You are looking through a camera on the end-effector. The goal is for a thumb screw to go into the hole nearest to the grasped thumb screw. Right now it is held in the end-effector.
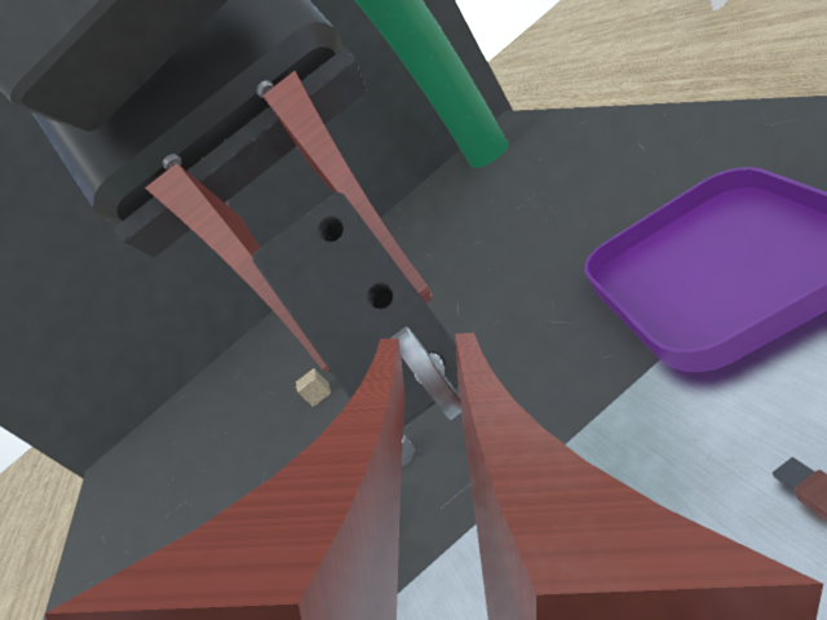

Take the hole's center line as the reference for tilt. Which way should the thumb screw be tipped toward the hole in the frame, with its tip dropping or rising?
dropping
